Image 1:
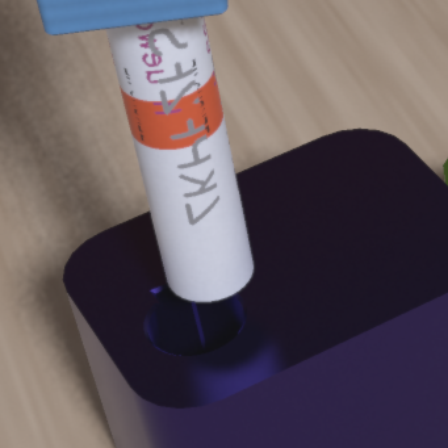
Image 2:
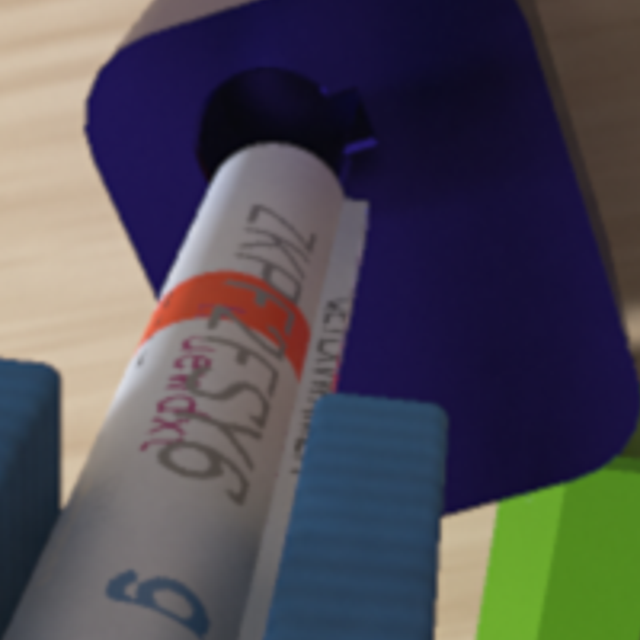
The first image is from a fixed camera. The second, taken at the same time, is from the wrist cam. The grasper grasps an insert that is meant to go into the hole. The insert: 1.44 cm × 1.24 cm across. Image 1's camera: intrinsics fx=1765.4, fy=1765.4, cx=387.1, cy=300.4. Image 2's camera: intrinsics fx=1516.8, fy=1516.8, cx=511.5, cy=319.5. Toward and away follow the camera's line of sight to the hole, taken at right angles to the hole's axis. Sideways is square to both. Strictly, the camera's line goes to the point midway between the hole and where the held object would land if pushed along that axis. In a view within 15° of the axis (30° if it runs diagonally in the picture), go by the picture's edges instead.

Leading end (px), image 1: (210, 271)
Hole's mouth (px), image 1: (195, 318)
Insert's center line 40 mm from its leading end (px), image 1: (159, 41)
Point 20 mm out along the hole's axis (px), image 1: (168, 213)
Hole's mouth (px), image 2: (273, 144)
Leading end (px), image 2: (277, 208)
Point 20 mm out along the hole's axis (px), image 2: (245, 223)
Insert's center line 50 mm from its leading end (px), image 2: (173, 512)
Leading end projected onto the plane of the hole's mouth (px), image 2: (286, 180)
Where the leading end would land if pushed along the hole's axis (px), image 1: (219, 308)

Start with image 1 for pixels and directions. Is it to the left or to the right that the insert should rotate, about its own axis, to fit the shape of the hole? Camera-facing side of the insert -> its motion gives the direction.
Right

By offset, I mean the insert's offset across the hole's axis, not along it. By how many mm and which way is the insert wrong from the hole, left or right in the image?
3.7 mm right

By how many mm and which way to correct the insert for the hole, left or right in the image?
3.7 mm left

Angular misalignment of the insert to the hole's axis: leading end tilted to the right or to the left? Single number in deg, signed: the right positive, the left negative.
-1

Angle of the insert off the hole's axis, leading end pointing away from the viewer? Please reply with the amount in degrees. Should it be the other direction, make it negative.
1

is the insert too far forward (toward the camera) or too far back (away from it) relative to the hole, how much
too far back, 0.9 mm

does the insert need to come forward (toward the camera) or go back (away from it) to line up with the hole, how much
forward, 0.9 mm

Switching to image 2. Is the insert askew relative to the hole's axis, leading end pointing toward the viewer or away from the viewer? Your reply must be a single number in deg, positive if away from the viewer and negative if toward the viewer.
-1

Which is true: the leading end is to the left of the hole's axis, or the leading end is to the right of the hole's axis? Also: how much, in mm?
Right, 2.2 mm

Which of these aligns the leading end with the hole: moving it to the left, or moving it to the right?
Left
